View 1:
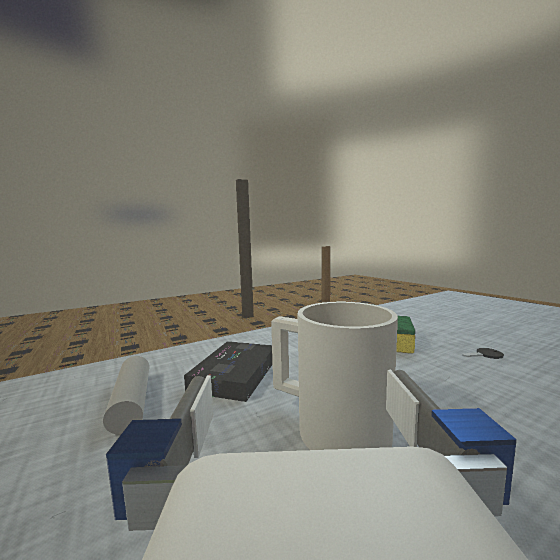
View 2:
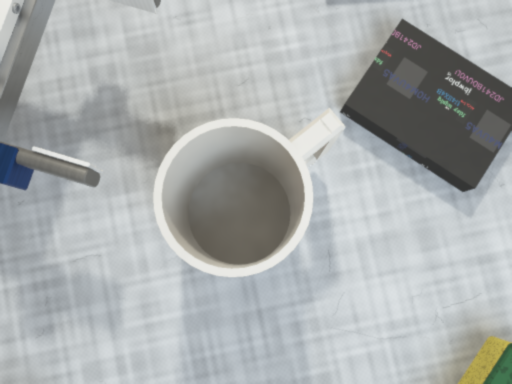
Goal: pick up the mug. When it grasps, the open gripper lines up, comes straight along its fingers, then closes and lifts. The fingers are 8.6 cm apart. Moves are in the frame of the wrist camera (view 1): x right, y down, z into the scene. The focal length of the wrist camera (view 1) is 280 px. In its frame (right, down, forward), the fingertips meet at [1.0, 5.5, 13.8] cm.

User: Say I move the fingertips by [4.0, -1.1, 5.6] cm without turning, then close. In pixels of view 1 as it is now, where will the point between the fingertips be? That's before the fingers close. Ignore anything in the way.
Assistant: [351, 344]

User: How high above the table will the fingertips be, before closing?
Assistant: 7.4 cm

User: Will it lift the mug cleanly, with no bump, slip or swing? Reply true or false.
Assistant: true

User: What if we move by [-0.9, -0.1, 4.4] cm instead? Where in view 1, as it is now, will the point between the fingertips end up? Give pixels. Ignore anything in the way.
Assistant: [281, 363]

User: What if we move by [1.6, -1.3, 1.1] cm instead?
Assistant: [329, 359]

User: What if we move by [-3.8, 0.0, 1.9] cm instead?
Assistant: [230, 378]

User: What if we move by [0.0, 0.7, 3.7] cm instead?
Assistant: [295, 379]

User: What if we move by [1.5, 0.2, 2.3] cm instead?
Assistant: [323, 379]

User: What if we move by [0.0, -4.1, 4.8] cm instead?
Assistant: [294, 302]

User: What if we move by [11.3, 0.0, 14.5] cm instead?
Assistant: [400, 334]

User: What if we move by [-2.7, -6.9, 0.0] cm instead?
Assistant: [244, 253]
